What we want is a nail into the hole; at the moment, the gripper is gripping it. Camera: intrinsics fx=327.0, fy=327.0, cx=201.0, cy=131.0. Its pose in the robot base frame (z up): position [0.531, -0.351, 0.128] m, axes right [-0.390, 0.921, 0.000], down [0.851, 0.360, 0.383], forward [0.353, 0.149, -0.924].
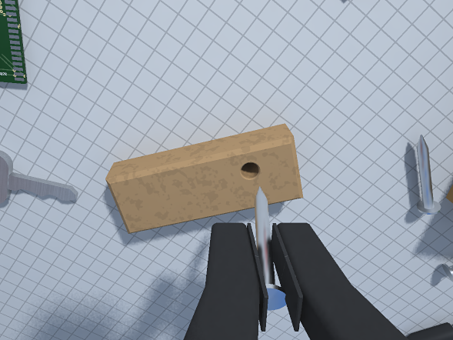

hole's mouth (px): (250, 171)
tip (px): (259, 187)
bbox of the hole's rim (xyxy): [241, 163, 259, 178]
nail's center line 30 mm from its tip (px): (265, 268)
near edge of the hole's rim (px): (247, 163)
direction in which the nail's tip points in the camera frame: [0.10, -0.54, 0.84]
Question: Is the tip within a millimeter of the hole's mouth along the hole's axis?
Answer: no
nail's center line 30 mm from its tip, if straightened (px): (280, 253)
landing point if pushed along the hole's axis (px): (251, 159)
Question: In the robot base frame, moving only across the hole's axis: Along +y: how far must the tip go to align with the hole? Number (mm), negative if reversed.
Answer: +1.9
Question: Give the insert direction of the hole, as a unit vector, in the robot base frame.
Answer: [0.00, 0.00, -1.00]
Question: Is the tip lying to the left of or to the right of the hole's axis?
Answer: right
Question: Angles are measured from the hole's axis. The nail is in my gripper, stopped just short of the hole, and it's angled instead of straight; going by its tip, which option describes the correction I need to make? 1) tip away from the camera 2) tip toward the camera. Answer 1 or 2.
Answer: 1
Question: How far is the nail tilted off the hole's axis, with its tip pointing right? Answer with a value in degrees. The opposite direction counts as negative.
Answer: +9
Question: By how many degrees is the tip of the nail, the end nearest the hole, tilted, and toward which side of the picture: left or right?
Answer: 9° to the right
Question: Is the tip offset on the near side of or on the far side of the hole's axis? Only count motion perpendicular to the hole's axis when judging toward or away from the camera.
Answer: near side
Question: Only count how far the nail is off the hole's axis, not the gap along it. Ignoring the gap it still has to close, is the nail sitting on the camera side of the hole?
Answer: Yes
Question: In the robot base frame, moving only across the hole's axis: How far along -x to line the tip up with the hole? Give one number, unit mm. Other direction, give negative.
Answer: -4.8
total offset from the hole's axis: 5.2 mm
